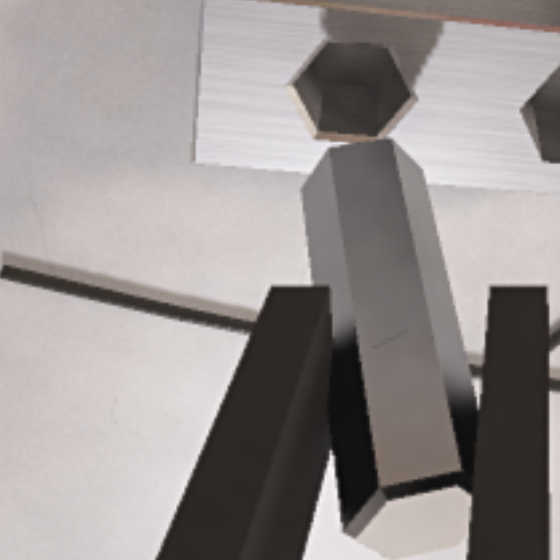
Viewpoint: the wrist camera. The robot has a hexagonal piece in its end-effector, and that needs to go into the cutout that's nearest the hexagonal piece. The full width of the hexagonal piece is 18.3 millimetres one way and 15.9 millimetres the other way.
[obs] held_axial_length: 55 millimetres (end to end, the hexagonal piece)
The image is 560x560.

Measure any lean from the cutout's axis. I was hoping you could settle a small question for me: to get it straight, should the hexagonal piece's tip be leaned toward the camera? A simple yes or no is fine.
No
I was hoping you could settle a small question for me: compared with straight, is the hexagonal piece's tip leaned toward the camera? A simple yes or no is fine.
Yes
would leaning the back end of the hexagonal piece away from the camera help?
no
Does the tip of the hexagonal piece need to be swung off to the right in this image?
Yes.
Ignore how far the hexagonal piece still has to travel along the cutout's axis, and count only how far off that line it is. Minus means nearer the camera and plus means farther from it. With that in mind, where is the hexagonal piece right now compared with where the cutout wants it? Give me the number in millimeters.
+6.8 mm
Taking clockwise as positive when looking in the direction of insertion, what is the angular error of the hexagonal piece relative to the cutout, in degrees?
-9°
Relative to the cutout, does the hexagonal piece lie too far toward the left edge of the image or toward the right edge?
It lies too far toward the right edge.
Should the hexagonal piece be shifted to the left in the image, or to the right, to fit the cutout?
It should be shifted to the left.
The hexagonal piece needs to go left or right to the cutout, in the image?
Left
